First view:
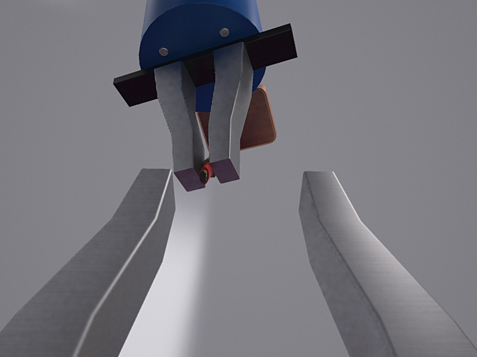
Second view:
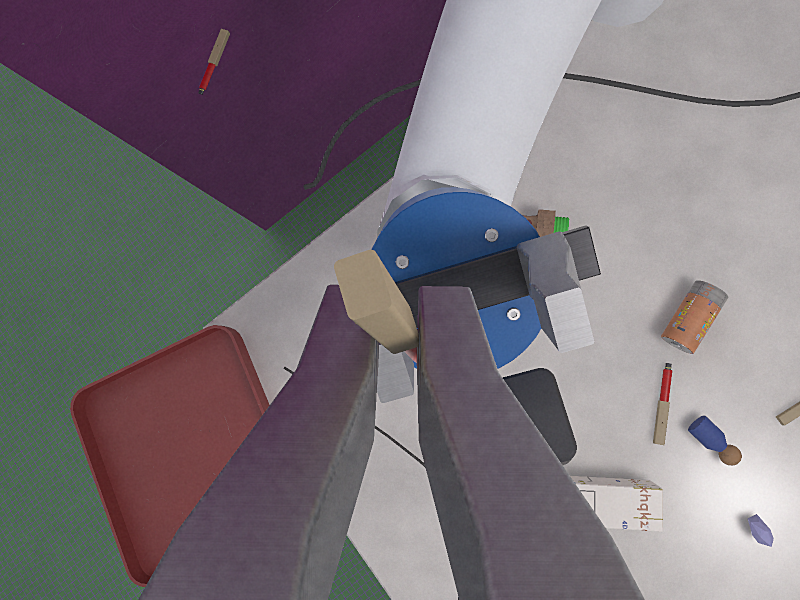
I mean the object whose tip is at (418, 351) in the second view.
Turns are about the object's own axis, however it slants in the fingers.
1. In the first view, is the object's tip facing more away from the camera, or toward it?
Toward
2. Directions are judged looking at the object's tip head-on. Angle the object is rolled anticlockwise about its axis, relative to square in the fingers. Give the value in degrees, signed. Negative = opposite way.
-18
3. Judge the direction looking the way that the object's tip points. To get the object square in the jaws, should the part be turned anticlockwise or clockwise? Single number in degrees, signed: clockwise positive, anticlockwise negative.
18
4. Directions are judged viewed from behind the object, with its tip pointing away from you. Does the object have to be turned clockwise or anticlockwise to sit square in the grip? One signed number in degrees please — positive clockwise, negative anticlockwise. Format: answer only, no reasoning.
18
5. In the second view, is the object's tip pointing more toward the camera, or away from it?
Away
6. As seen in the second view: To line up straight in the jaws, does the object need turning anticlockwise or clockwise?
Clockwise
